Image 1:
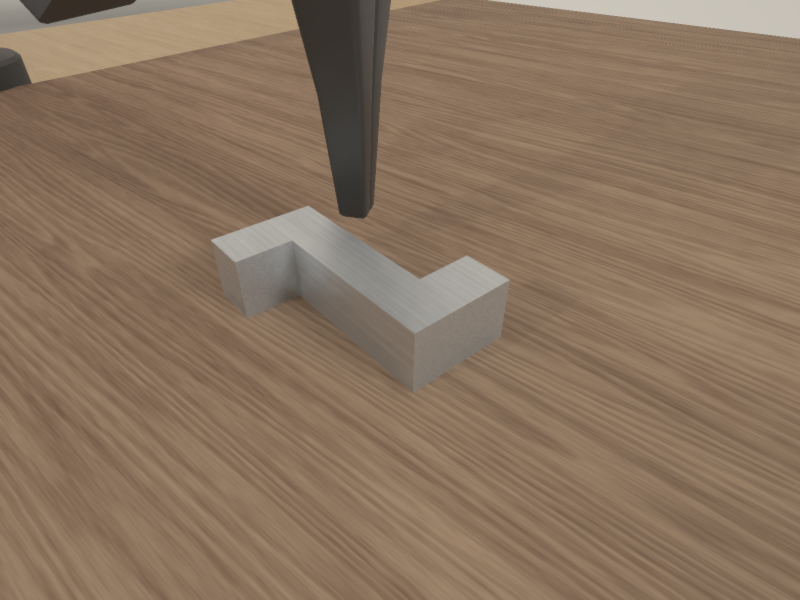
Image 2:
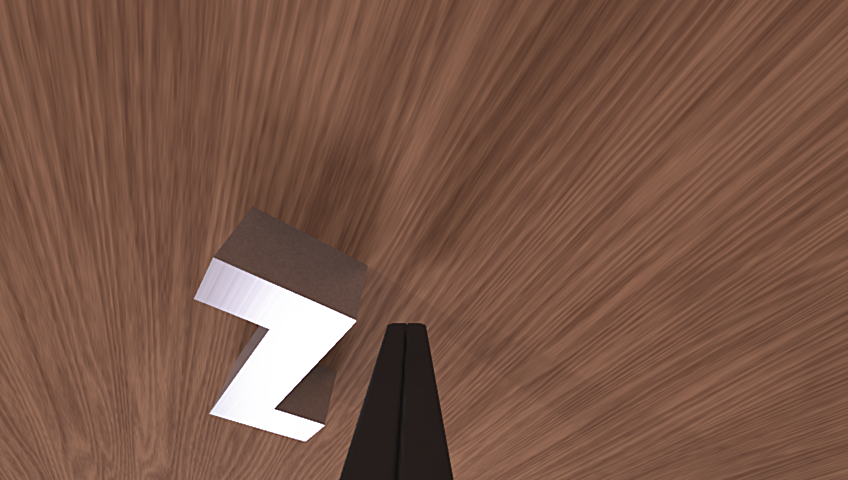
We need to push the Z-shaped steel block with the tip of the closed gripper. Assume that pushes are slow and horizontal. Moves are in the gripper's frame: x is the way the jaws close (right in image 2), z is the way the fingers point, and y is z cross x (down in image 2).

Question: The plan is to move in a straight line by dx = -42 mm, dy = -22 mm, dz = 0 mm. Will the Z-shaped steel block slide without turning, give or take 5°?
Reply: No.

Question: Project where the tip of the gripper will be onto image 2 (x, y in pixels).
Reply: [273, 286]
